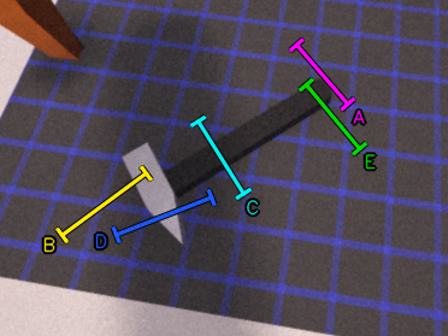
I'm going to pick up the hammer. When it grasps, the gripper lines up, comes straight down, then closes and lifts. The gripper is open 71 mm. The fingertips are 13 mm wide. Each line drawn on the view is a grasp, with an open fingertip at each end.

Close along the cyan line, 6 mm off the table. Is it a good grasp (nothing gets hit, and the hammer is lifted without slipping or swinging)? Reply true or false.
true
